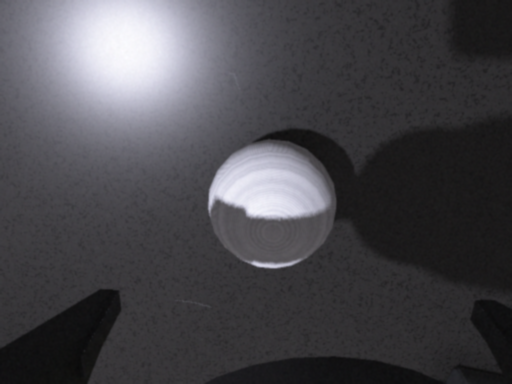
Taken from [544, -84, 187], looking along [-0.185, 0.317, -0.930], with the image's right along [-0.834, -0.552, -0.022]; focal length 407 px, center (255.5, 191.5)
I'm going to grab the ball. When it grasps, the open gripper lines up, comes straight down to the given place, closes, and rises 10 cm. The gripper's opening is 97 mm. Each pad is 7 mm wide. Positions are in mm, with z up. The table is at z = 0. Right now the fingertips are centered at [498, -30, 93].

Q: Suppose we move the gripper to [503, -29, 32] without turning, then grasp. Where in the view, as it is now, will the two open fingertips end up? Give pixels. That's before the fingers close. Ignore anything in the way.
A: [157, 204] and [391, 210]

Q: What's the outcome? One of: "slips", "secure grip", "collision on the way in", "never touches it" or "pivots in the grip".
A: secure grip

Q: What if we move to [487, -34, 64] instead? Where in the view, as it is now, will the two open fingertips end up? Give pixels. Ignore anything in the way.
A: [180, 254] and [462, 262]

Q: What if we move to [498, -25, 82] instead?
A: [125, 288] and [444, 297]

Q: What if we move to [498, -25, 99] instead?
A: [104, 326] and [469, 337]
